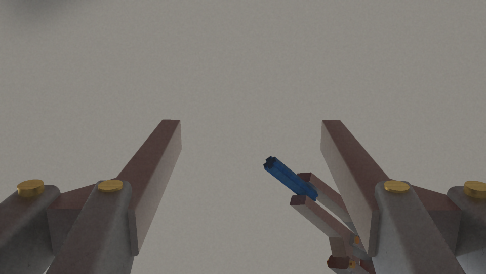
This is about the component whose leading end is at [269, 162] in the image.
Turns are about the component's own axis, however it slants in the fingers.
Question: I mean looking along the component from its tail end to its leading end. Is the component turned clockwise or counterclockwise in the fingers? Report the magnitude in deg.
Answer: 31° clockwise
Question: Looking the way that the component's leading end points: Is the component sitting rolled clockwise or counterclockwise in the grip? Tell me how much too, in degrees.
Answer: 31° clockwise
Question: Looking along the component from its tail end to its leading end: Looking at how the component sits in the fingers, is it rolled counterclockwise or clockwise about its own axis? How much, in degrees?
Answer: 31° clockwise
